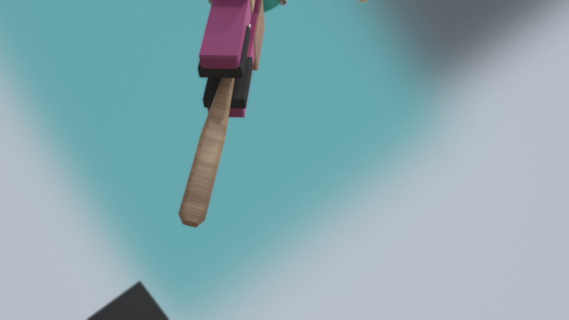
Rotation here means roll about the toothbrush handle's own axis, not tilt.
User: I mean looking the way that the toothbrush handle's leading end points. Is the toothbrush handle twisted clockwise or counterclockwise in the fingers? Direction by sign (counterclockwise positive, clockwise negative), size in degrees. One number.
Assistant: 16
